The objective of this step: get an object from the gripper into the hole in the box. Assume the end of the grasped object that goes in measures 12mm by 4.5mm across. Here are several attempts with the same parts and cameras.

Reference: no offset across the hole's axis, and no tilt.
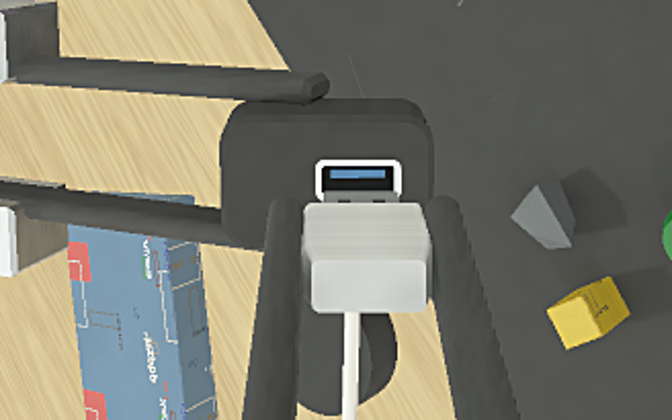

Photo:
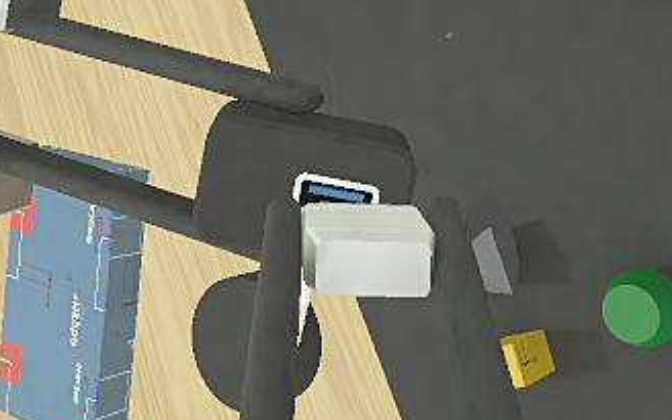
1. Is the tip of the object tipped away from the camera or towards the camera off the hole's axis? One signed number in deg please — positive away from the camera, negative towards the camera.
7
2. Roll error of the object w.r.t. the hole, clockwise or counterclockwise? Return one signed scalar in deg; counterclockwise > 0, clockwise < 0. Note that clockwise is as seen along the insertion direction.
9
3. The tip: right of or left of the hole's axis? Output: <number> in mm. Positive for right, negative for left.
3.2
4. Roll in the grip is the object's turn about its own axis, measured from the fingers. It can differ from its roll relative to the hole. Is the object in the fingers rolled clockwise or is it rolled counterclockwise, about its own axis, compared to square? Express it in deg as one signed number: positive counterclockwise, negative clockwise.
-2
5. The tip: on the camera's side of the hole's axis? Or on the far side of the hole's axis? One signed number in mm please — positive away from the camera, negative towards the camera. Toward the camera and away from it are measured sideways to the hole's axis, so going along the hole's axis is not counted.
-1.5
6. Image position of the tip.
[354, 216]
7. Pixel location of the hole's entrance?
[335, 199]
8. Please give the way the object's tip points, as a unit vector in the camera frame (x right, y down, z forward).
[0.00, -0.02, 1.00]
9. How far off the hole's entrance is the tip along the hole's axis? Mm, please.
15.0 mm
